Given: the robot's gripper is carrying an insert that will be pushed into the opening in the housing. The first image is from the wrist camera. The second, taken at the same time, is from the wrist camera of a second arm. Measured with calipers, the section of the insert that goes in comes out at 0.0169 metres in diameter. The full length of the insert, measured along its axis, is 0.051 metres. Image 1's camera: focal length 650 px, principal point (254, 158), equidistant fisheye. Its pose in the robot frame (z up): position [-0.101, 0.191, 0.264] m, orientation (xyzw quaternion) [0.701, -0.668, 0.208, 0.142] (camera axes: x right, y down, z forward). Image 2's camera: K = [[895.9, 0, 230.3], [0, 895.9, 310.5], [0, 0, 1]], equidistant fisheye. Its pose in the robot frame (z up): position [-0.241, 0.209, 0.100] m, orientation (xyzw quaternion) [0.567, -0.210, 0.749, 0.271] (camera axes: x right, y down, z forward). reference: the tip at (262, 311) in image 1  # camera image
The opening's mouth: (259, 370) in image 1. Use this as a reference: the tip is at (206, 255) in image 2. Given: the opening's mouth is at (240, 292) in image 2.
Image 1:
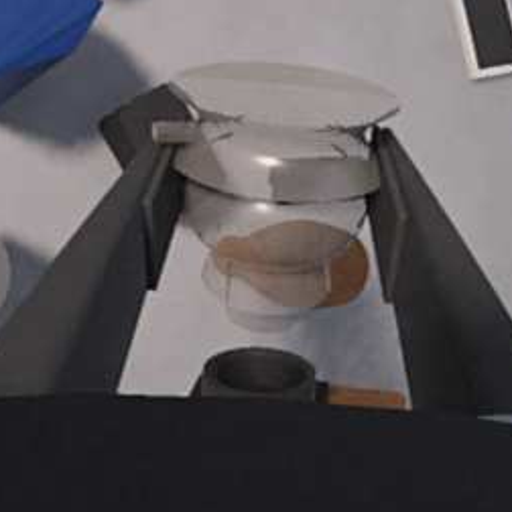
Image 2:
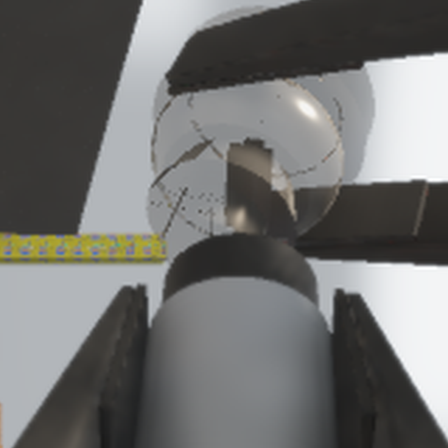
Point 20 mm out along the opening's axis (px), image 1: (263, 285)
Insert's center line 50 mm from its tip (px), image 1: (284, 94)
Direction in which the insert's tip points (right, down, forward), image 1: [-0.08, 0.93, 0.36]
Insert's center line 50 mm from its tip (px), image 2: (270, 101)
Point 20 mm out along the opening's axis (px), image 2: (242, 215)
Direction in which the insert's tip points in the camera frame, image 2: [-0.25, 0.70, -0.67]
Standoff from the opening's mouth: 12 mm
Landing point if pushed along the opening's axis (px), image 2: (203, 301)
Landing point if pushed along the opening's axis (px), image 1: (260, 357)
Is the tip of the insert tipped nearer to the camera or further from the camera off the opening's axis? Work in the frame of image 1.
Further
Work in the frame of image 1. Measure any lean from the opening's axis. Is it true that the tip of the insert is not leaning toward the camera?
Yes
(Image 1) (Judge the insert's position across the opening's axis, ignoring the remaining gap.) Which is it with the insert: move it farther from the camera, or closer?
Move it closer to the camera, 7 mm.
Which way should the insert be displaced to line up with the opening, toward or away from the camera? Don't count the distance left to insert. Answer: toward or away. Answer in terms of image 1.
toward
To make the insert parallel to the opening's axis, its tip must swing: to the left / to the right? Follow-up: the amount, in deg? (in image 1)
Right, 3 degrees
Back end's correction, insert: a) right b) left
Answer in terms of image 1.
b
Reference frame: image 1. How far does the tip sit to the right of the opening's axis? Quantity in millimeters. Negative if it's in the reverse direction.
0
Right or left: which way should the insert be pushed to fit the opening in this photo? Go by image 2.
It should be pushed to the right.
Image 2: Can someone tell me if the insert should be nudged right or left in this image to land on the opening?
It should be nudged right.
